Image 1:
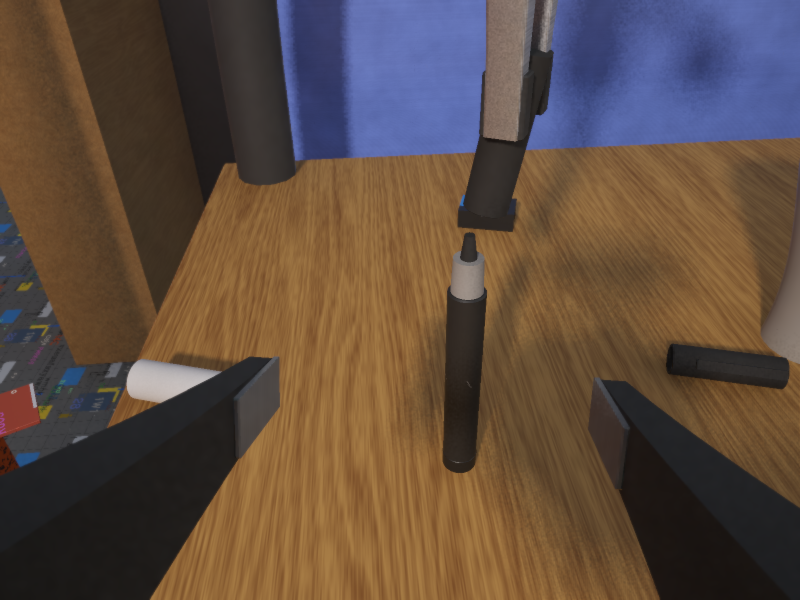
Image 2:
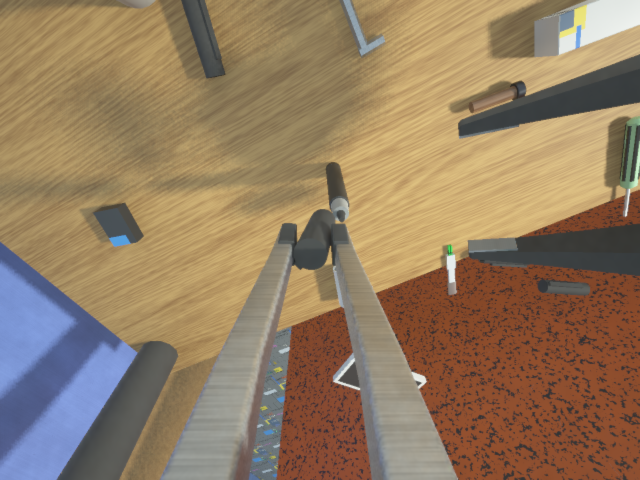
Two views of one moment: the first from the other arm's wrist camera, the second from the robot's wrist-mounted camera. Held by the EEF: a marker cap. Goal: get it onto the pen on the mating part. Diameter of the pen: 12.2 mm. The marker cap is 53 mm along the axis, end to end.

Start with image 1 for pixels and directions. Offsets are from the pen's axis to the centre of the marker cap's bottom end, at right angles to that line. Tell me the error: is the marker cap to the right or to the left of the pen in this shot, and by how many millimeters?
To the right, 4.8 millimeters
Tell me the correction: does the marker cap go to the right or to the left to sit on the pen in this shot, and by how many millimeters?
To the left, 4.8 millimeters
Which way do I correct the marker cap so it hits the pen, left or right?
left
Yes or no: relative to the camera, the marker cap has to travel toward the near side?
Yes
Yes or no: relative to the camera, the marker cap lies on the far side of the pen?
Yes
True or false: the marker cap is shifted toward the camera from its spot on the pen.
False
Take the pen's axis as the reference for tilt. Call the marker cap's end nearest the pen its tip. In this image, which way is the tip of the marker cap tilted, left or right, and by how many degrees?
Left, 10.6 degrees
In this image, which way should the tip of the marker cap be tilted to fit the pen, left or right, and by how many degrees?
Right, 10.6 degrees
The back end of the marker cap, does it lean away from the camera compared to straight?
Yes
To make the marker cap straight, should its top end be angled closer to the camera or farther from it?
It should be angled closer to the camera.
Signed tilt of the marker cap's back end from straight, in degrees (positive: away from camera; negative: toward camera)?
+4.7°
